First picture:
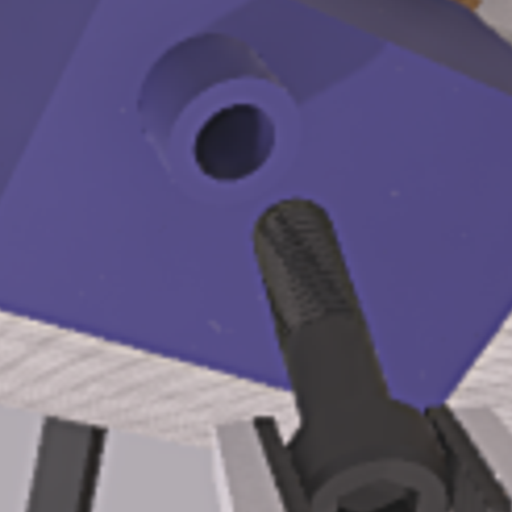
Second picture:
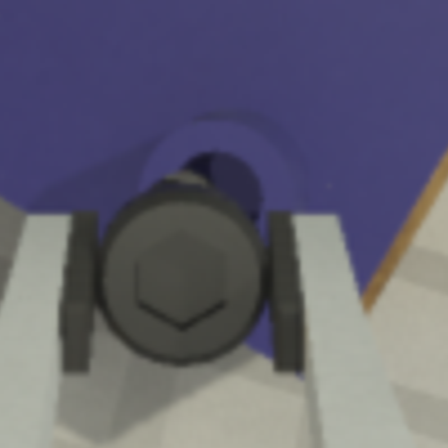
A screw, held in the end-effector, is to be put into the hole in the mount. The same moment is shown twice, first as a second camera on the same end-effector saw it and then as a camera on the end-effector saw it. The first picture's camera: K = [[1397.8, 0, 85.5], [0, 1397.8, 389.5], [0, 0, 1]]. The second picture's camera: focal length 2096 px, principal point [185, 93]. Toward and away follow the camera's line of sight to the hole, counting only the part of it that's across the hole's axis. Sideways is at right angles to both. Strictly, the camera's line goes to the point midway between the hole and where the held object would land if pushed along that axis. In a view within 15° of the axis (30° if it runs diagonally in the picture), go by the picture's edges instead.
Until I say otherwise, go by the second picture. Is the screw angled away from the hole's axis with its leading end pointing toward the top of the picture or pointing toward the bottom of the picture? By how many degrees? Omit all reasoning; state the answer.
2° down
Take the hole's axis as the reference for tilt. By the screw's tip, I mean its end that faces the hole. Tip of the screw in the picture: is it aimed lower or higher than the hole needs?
lower
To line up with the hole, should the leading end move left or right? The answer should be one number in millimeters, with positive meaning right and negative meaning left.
-0.1
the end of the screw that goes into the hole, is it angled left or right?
left
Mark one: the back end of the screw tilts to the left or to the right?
right
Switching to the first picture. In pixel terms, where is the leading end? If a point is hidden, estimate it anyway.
[291, 230]
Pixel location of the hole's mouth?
[234, 143]
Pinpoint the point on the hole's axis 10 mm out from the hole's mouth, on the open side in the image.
[267, 189]
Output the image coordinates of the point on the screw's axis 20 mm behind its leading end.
[330, 360]
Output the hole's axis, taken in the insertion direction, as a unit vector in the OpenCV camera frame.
[-0.25, -0.60, 0.76]
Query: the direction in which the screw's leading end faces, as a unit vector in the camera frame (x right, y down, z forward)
[-0.06, -0.65, 0.76]
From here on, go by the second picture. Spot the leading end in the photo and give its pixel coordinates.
[182, 216]
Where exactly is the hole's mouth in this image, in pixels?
[216, 198]
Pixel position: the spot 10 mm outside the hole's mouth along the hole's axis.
[196, 213]
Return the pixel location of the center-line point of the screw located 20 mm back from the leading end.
[182, 246]
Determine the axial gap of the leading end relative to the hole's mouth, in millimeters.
16.9
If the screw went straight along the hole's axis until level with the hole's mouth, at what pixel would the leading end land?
[216, 191]
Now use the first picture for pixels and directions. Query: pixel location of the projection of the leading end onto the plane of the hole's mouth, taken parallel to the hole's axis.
[234, 148]
